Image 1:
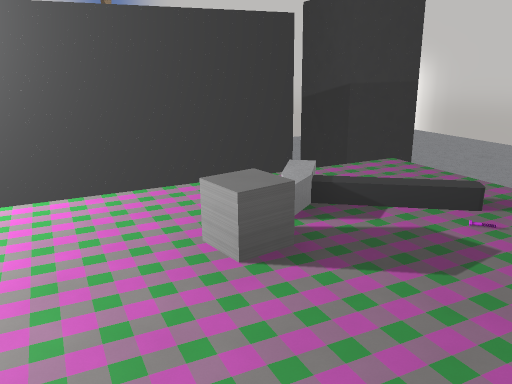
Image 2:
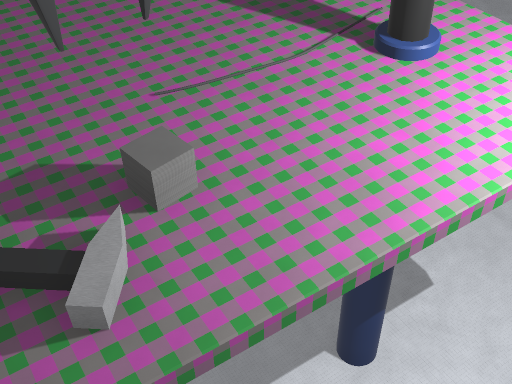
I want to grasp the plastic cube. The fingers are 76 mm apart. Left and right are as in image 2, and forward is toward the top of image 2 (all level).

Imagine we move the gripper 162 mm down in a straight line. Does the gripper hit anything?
Yes
